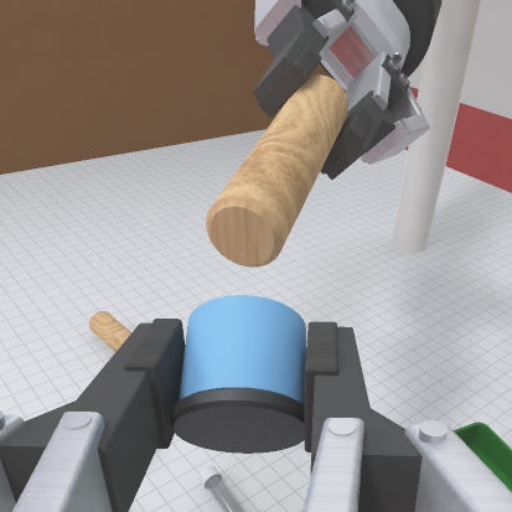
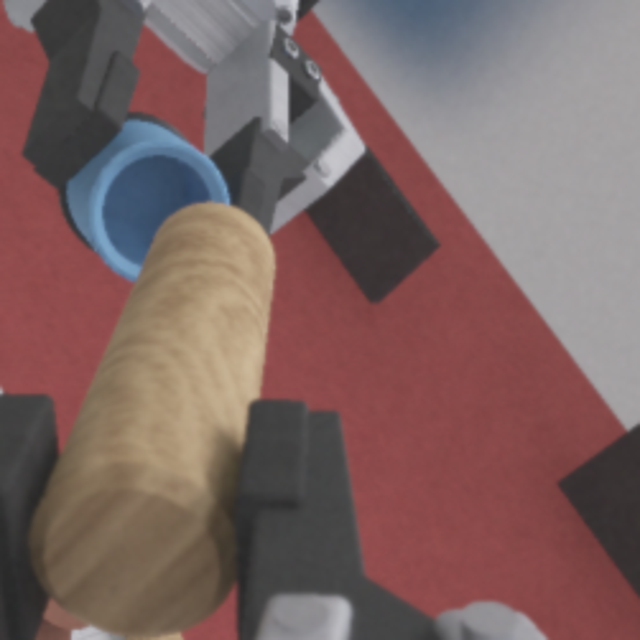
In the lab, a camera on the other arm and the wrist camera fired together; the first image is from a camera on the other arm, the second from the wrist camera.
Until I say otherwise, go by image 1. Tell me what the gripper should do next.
Tilt the held item's rear end 16° left and 15° closer to the camera, pivoting on its tip. Shift the held item 3 mm right. Then guide it straight in.

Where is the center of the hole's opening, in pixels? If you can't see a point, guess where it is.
(247, 327)

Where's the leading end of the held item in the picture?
(241, 237)

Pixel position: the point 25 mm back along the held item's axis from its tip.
(267, 193)

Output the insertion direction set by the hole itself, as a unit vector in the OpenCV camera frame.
[0.00, 0.89, -0.46]

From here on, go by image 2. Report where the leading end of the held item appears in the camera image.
(213, 260)

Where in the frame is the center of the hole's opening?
(160, 215)

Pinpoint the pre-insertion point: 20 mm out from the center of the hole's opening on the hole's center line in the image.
(186, 239)

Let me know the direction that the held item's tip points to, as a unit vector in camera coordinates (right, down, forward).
[0.04, -0.51, 0.86]

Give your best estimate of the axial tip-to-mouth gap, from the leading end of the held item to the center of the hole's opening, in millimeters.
29

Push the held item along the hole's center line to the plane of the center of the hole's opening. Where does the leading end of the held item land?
(172, 223)

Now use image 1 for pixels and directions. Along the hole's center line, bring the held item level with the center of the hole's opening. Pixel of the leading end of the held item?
(235, 327)

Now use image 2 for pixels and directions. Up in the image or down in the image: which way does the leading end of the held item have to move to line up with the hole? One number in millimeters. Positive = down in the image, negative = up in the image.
-2
